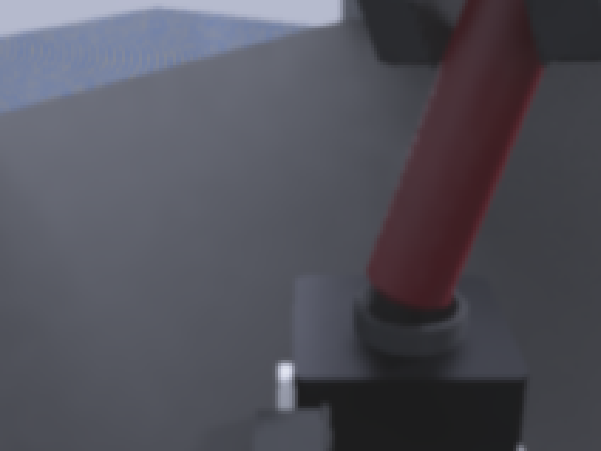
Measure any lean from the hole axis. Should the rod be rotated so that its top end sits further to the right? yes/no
no

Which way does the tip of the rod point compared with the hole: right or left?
Left

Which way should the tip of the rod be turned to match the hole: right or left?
Right

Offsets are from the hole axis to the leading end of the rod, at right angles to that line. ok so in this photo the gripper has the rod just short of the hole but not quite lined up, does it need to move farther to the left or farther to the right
farther to the right

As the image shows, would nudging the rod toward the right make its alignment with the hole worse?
No

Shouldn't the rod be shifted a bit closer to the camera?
No

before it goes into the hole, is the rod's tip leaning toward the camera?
yes
